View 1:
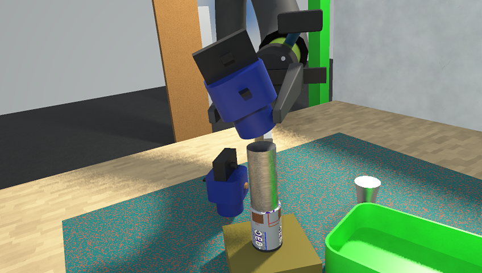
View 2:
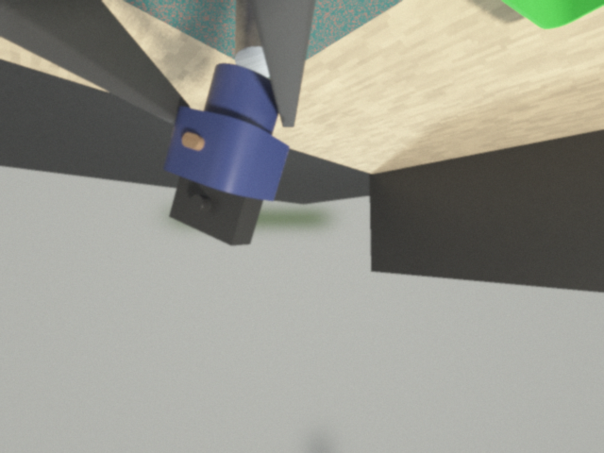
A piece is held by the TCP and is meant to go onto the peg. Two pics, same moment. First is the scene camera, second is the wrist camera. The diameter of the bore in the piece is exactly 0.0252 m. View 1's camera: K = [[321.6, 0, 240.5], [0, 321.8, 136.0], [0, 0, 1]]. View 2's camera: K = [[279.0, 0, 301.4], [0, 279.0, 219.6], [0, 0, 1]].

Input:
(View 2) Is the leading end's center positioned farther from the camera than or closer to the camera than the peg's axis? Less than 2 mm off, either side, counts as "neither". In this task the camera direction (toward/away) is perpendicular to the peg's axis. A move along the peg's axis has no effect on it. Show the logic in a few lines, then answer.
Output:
View 2: leading end at (250, 81), peg at (259, 63)
View 1: leading end at (258, 127), peg at (261, 146)
Let g be the gap along the axis, d the offset away from view 2's camera, and s the offset to the right in view 2
s ≈ -4.1 mm
In view 2 it looks 8.4 mm out along the axis: 0.84 g + 0.55 d + 0.01 s = 8.4
In view 1 it looks 15.5 mm out along the axis: 0.93 g - 0.35 d - 0.14 s = 15.5
Solving: g = 13.9 mm, d = -5.8 mm
=> Closer

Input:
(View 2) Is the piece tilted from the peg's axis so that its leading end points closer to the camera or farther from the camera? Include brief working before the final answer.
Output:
If it were straight, the piece would be seen about 60° from end-on
It's seen about 74° from end-on
Its rear end leans 74 - 60 = 14° farther from the camera, so its leading end points closer to the camera
=> Closer

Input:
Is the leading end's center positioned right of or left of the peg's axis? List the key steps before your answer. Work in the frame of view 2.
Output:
Leading end at (250, 81), peg at (259, 63)
Gap along the axis ≈ 13.9 mm
Pushed straight on, it lands at (251, 54)
Its miss has a component of 8.3 px left
Scale that way ≈ 2.02 px/mm
Offset = 8.3 / 2.02 = 4.1 mm
=> Left

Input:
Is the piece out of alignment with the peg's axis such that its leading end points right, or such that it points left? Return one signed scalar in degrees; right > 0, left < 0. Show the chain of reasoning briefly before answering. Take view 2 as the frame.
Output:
Leading end at (250, 81)
50 mm back along its center line: (223, 180)
If it were straight, that would be at (249, 182)
The difference has a component of 27.8 px left
At about 2.09 px/mm, that's 27.8 / 2.09 = 13.3 mm
Its rear end leans asin(13.3 / 50) = 15° that way, so its leading end points right
=> 15
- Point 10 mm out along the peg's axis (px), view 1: (260, 135)
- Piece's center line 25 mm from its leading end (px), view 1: (246, 102)
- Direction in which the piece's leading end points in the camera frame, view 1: [0.41, 0.82, 0.40]
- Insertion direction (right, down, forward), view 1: [0.08, 0.94, 0.34]
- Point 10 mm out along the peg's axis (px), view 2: (259, 81)
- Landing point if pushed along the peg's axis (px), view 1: (259, 143)

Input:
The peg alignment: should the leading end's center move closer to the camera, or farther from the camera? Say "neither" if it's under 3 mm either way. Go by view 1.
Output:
Closer

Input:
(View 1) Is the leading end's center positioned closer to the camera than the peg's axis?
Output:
No
